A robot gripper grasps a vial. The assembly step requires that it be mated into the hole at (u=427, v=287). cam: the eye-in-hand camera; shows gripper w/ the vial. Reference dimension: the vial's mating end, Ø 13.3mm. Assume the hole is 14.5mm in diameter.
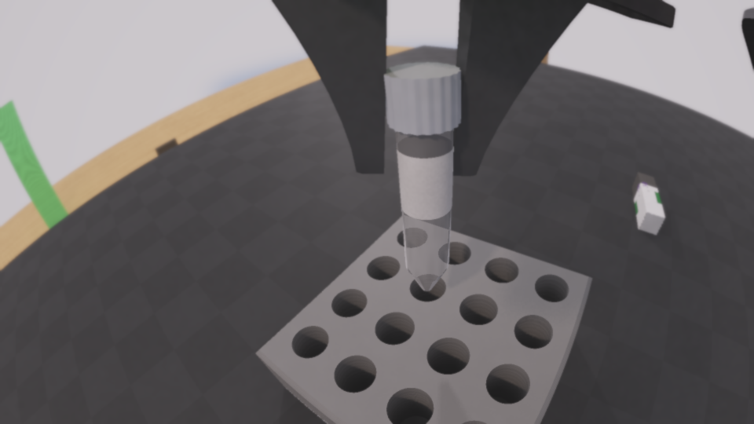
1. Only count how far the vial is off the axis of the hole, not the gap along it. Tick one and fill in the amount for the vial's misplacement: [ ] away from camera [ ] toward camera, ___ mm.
Toward camera, 13 mm
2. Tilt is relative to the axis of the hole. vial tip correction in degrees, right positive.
3
